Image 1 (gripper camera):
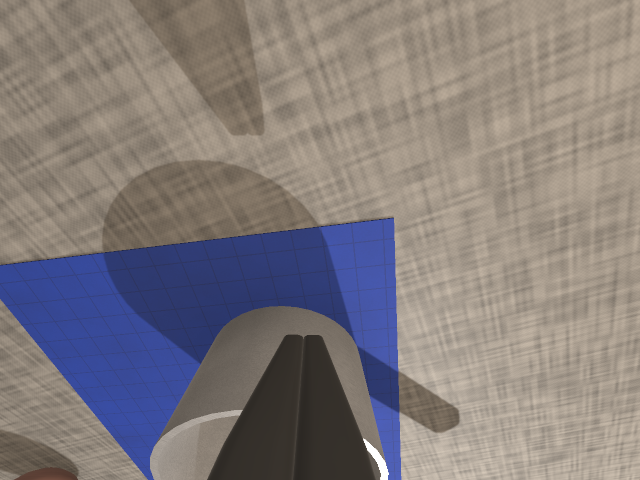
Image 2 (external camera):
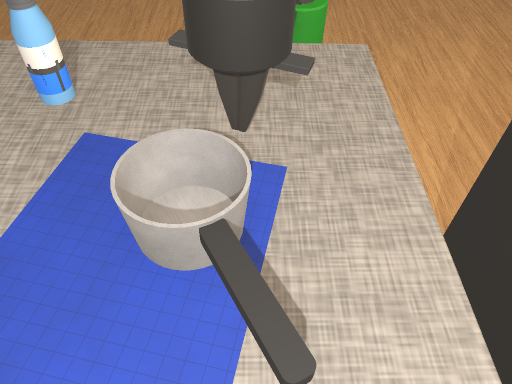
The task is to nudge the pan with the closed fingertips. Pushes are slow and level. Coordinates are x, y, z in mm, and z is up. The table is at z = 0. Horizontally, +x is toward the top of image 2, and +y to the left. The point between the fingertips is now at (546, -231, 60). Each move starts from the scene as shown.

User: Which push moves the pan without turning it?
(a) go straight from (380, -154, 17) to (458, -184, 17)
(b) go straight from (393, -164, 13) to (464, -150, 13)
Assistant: (a)

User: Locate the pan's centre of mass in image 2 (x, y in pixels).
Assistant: (191, 211)

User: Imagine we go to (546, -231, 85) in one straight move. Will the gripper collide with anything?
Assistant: No.

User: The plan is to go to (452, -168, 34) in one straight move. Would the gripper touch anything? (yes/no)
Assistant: yes
